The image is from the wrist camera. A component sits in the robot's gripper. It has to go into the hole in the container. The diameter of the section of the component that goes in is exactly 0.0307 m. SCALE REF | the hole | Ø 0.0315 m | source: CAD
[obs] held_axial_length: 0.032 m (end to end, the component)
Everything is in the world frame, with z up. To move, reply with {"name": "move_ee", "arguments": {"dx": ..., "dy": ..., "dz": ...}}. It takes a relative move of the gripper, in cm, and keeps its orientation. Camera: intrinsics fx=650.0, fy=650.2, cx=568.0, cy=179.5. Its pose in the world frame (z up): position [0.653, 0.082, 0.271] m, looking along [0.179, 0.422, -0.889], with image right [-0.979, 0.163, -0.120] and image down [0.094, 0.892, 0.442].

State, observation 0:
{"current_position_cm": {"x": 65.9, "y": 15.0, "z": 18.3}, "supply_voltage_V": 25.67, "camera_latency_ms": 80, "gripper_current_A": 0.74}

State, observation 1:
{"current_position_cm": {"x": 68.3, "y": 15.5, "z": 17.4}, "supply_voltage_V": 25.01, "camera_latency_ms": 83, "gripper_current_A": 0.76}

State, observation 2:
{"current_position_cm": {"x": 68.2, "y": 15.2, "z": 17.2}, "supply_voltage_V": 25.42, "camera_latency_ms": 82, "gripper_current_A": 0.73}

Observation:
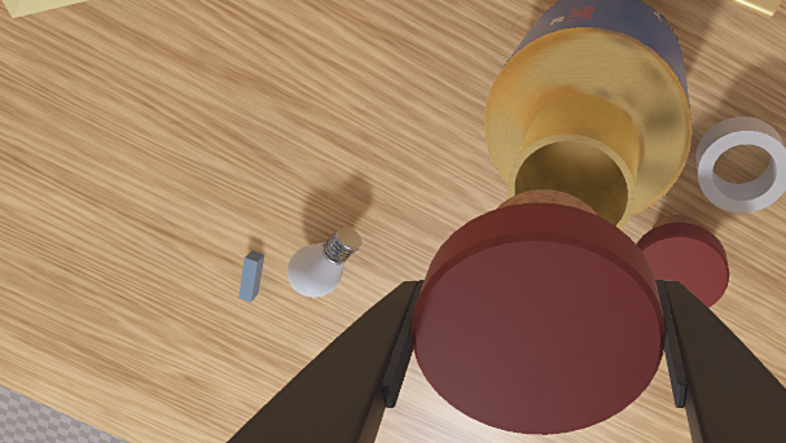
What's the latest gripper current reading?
0.73 A
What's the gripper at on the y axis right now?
15.2
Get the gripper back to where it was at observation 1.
{"name": "move_ee", "arguments": {"dx": 0.1, "dy": 0.3, "dz": 0.2}}
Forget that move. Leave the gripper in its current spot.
{"name": "move_ee", "arguments": {"dx": 0.0, "dy": 0.0, "dz": 0.0}}
